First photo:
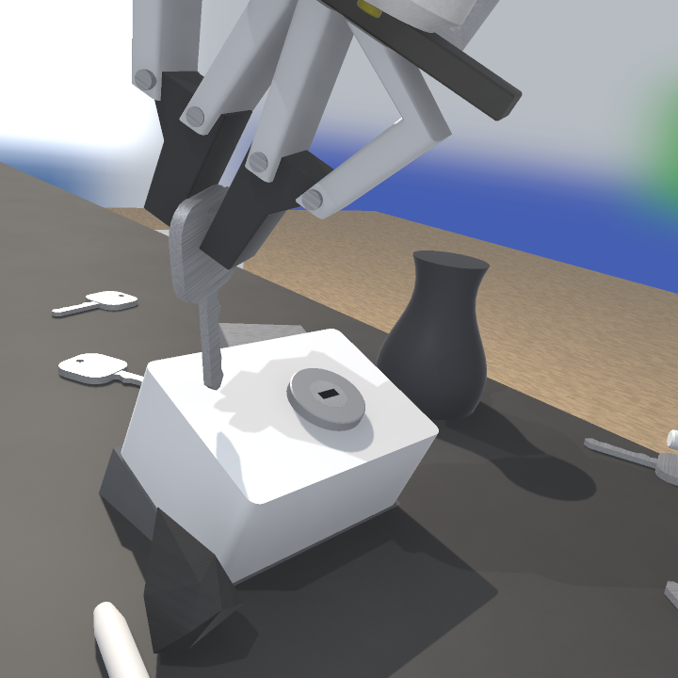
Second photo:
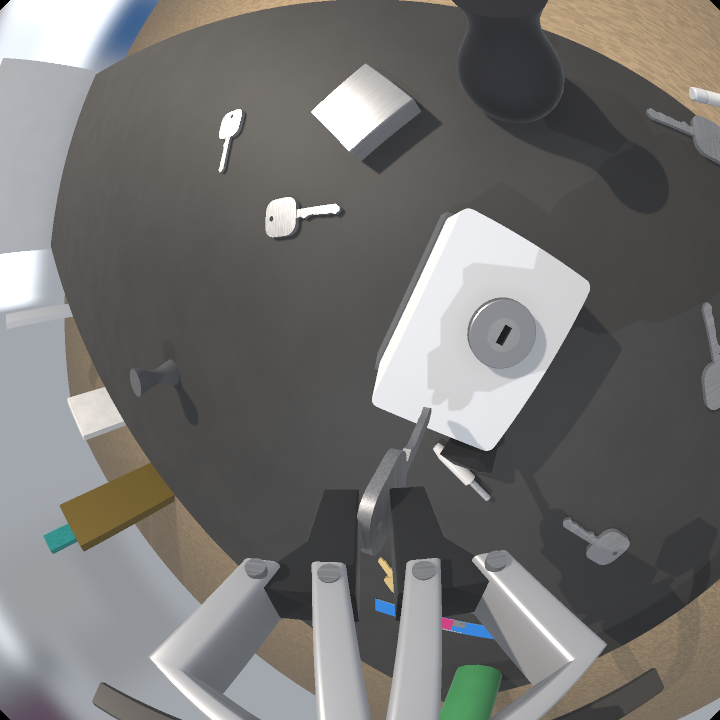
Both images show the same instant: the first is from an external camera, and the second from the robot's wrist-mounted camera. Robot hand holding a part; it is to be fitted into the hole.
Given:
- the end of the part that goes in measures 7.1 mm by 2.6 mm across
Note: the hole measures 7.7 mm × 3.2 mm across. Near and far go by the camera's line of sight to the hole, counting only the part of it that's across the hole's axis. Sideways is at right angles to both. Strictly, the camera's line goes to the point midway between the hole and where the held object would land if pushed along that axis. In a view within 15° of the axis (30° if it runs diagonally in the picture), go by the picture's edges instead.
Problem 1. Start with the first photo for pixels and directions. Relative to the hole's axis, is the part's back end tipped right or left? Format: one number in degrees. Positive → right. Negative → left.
-18

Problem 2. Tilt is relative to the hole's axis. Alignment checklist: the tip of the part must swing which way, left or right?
left

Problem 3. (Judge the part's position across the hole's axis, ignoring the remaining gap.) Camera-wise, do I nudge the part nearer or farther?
farther

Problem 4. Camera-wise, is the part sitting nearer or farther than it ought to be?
nearer

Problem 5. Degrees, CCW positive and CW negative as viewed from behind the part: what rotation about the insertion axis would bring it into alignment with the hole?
-25°

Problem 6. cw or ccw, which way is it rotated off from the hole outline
ccw
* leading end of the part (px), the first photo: [214, 387]
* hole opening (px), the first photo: [328, 393]
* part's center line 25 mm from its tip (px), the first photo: [210, 315]
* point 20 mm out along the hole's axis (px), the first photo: [351, 347]
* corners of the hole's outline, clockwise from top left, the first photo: [317, 393], [333, 388], [339, 394], [323, 399]
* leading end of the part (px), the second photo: [428, 409]
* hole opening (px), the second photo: [503, 335]
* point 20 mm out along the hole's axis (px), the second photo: [521, 354]
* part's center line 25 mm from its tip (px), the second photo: [408, 452]
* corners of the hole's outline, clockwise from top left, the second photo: [505, 324], [512, 328], [502, 346], [495, 342]
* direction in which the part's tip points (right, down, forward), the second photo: [0.42, -0.45, 0.79]
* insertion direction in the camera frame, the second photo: [0.14, -0.36, 0.92]
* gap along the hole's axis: 2.0 mm
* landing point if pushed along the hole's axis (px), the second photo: [427, 407]
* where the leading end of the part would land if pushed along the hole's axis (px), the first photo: [212, 392]

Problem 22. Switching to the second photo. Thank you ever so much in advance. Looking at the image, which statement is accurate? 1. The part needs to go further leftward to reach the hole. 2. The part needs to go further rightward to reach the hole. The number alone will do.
2

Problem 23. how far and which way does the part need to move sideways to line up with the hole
38.0 mm right
